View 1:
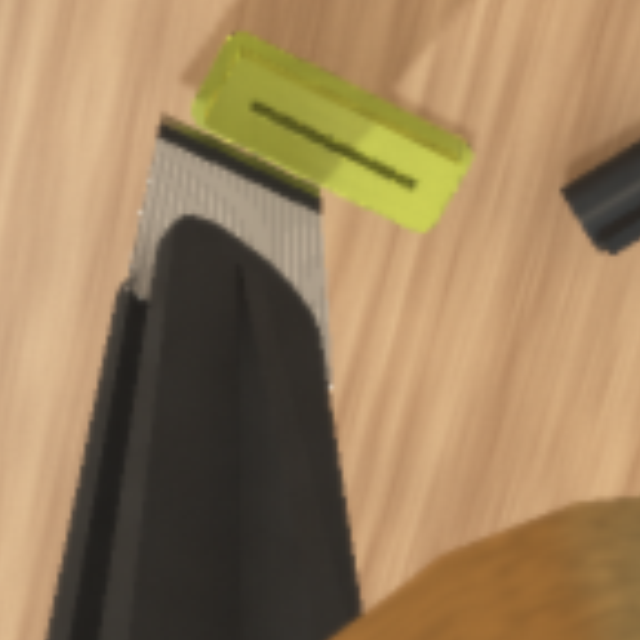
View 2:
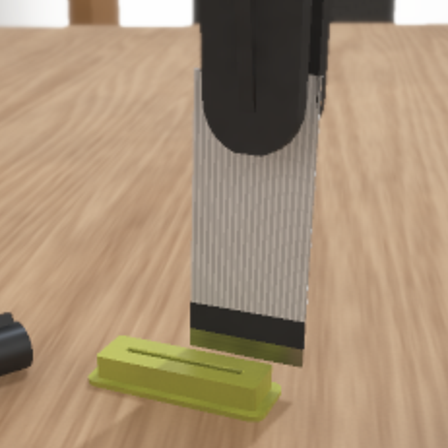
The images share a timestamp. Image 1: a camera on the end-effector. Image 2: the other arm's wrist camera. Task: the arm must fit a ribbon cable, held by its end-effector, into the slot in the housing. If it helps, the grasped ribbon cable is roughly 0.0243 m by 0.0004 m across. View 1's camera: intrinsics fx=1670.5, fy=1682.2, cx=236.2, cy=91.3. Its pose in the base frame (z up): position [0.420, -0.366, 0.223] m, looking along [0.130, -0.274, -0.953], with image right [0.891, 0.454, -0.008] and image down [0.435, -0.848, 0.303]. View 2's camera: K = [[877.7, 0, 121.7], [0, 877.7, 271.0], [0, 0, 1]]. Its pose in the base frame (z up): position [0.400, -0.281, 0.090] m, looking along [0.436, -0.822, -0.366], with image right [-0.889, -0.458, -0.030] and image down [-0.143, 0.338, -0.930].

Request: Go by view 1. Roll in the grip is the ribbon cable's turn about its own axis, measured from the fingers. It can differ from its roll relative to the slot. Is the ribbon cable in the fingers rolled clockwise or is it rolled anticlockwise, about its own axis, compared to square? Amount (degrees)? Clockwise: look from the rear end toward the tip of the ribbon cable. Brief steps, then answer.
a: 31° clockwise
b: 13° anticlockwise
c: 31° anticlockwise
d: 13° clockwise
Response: Across its tip, its midline runs from [165, 115] to [315, 187]
Square in the fingers, that would run from [175, 101] to [305, 201]
So it's rolled about 13° anticlockwise
Answer: b
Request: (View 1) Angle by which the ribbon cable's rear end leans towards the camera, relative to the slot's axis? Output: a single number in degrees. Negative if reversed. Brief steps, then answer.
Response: If it were straight, the ribbon cable would be seen about 20° from end-on
It's seen about 20° from end-on
Its rear end leans 20 - 20 = 0°
Answer: 0
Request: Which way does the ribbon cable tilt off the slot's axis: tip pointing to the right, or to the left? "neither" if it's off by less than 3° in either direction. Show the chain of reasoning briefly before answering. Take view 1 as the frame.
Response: Tip at [241, 151]
20 mm back along its center line: [237, 205]
If it were straight, that would be at [240, 205]
The difference has a component of 2.3 px to the left
At about 7.91 px/mm, that's 2.3 / 7.91 = 0.3 mm
Its rear end leans asin(0.3 / 20) = 1° that way, so its tip points to the right
Answer: neither
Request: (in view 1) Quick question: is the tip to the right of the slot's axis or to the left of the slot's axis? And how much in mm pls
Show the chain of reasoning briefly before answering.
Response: Tip at [241, 151], slot at [334, 146]
Gap along the axis ≈ 0.3 mm
Pushed straight in, it lands at [241, 151]
Its miss has a component of 92.9 px to the left
Scale that way ≈ 7.26 px/mm
Offset = 92.9 / 7.26 = 12.8 mm
Answer: Left, 12.8 mm
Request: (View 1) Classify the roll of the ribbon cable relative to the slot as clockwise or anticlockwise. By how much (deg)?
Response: Anticlockwise, 1°
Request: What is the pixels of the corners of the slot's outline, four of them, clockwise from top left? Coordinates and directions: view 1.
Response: [254, 101], [417, 181], [412, 190], [249, 111]
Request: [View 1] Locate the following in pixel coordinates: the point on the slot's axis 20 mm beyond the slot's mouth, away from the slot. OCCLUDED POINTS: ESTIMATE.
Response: [341, 199]
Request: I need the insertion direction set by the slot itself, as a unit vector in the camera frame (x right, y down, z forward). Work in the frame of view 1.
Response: [0.01, -0.30, 0.95]
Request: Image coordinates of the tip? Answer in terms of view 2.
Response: [244, 355]
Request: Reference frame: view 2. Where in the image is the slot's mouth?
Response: [182, 360]
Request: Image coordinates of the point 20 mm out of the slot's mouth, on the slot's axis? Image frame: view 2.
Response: [182, 269]
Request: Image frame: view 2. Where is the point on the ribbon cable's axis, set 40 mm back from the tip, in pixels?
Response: [252, 167]
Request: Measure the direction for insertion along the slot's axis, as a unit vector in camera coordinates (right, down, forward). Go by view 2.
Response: [0.03, 0.93, 0.37]
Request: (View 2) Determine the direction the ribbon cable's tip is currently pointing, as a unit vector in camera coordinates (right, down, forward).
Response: [0.01, 0.93, 0.37]
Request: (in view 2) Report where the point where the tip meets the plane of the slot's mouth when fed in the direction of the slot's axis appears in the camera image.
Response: [244, 357]
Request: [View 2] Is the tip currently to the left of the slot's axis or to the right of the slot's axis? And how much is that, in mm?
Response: Right, 12.7 mm
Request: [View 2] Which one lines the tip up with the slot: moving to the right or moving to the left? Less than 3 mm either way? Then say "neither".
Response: Left
